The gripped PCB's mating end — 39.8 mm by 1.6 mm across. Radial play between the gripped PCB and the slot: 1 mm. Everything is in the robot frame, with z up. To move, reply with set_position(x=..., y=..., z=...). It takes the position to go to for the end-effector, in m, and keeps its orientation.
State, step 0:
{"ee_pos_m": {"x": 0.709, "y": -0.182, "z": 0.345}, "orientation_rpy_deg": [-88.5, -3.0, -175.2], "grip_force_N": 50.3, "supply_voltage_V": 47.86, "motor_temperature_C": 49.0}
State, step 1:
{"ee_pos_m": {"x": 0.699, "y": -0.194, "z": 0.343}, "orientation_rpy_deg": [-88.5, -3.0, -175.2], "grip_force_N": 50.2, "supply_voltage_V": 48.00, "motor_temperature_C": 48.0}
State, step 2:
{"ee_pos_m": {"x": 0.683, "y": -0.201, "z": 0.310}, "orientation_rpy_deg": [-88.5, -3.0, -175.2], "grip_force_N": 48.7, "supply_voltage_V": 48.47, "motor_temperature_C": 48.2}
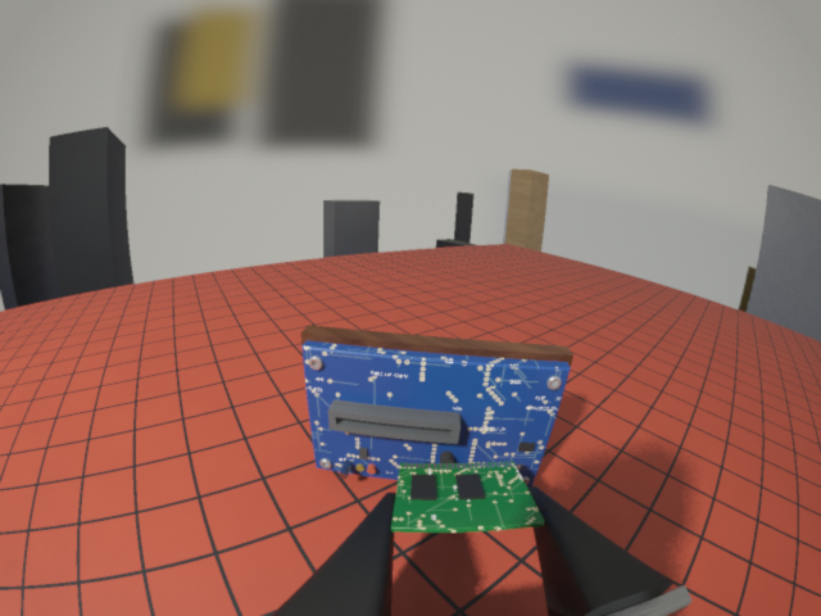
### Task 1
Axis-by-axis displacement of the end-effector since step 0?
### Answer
{"x": -0.026, "y": -0.019, "z": -0.035}
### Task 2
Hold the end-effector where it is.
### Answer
set_position(x=0.683, y=-0.201, z=0.310)
